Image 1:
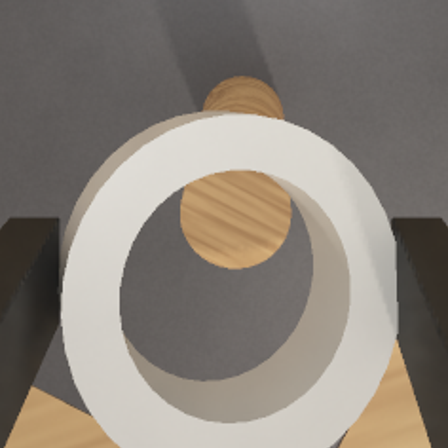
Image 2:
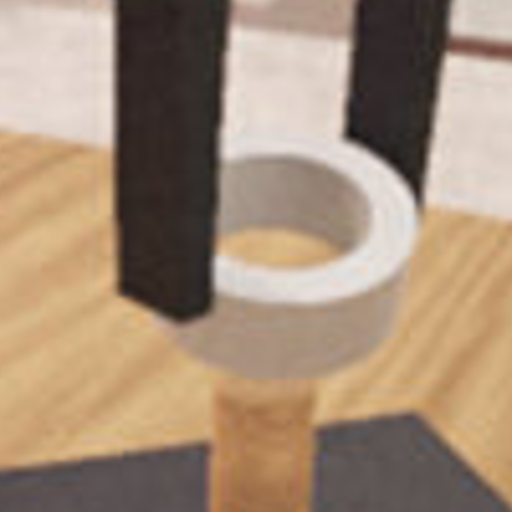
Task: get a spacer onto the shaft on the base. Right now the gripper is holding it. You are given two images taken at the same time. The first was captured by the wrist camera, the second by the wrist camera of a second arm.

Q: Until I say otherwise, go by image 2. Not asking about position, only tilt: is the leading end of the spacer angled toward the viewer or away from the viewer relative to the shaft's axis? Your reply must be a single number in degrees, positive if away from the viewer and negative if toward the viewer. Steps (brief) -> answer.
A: If it were straight, the spacer would be seen about 67° from end-on
It's seen about 48° from end-on
Its tail end leans 67 - 48 = 19° toward the viewer, so its leading end points away from the viewer
So: 19
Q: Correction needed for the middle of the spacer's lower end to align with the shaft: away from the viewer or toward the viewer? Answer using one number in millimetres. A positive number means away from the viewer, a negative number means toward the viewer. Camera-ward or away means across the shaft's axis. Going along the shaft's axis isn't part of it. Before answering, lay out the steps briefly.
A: Image 2: leading end at [273, 287], shaft at [265, 380]
Image 1: leading end at [213, 267], shaft at [235, 213]
Let g be the gap along the axis, d the offset away from image 2's camera, and s the offset to the right in image 2
s ≈ 0.4 mm
In image 2 it looks 13.3 mm out along the axis: 0.89 g + 0.45 d = 13.3
In image 1 it looks -2.2 mm across the axis (right is positive): -0.71 d - 0.71 s = -2.2
Solving: g = 13.6 mm, d = 2.7 mm
So: -2.7
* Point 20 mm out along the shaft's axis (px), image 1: [230, 280]
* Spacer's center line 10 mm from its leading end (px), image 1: [229, 284]
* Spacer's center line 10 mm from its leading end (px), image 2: [278, 234]
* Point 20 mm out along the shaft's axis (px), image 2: [272, 253]
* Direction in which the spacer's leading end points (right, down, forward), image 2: [-0.13, 0.75, 0.65]
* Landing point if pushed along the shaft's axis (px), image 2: [269, 372]
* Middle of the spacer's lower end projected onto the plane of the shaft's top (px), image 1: [218, 223]
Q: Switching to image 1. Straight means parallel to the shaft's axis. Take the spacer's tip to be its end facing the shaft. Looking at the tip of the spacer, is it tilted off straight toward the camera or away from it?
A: Away
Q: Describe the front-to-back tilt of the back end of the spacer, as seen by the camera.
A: Leaning toward the camera
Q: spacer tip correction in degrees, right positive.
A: 12
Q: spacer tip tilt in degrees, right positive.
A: -12
